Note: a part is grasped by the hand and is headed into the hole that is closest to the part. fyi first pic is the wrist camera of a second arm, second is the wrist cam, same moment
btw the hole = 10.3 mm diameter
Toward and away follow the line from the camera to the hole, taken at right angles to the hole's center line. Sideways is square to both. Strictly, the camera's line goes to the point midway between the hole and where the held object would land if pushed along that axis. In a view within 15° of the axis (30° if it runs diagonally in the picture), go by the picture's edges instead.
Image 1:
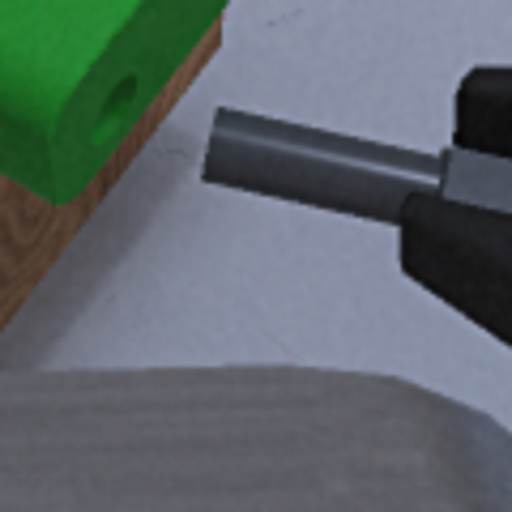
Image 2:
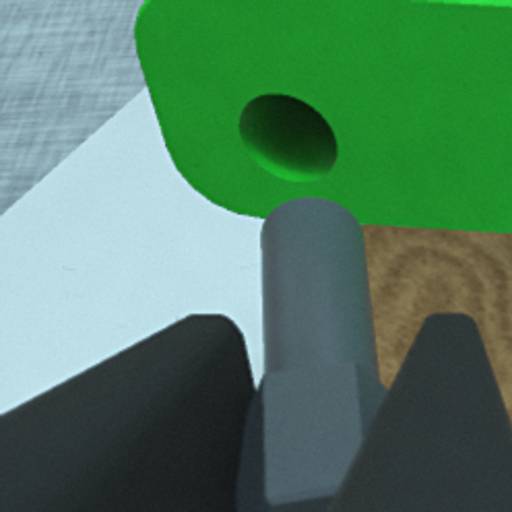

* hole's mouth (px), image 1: (114, 110)
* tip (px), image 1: (209, 143)
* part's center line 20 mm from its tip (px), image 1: (361, 178)
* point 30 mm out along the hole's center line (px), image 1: (318, 227)
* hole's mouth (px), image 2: (288, 138)
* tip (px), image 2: (313, 239)
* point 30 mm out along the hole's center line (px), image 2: (170, 293)
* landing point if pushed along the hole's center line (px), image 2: (347, 186)
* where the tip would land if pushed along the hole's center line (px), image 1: (137, 102)
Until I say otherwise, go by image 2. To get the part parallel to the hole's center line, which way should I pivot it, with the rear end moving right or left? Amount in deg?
17 degrees left
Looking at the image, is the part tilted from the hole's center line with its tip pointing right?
no
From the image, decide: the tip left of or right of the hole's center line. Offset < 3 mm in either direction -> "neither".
right
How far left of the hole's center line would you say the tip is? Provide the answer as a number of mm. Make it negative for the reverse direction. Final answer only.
-7
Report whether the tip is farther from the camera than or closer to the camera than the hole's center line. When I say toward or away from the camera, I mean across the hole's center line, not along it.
farther
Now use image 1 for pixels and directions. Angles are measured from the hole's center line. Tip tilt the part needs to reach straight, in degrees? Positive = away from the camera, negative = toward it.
+12°
